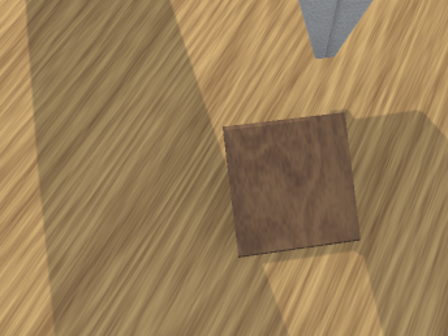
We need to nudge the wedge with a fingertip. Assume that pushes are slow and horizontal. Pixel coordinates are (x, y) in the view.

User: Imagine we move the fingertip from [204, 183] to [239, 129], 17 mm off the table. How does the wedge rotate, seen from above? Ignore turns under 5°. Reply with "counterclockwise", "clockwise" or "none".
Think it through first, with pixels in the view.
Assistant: In the view, it goes mostly up.
The center of mass is at [289, 173]. Projected to the push's height, it's at [289, 167].
The push's line passes left of the center of mass.
Pushing up, left of the center of mass, turns it clockwise.
Answer: clockwise
